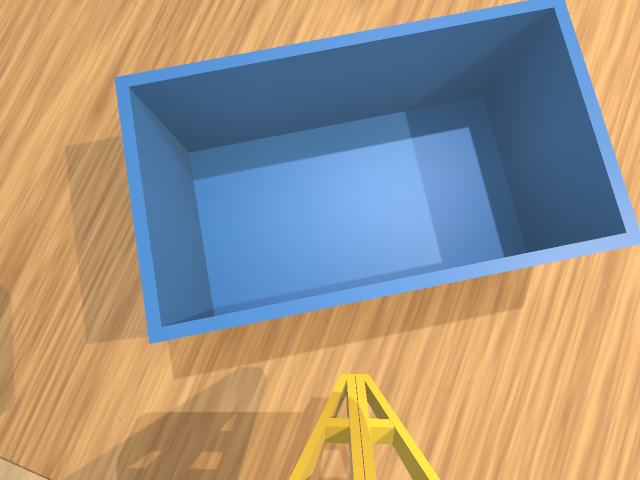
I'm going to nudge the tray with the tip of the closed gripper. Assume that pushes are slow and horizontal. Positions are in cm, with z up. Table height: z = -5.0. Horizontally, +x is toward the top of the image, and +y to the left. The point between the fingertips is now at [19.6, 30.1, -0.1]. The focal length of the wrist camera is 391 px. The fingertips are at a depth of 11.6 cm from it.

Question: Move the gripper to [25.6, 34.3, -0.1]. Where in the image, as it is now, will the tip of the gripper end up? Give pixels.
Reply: [221, 183]

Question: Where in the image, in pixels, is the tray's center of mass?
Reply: [358, 189]

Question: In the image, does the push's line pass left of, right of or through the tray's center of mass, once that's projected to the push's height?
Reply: Left of it

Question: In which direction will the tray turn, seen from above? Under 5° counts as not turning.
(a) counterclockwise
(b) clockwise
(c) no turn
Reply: b

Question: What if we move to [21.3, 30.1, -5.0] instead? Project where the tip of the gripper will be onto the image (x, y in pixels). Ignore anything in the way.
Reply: [344, 315]

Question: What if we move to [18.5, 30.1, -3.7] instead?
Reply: [347, 390]

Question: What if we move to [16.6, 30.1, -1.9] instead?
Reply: [351, 465]

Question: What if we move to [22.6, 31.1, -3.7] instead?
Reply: [322, 282]

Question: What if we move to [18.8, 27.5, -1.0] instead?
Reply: [435, 401]
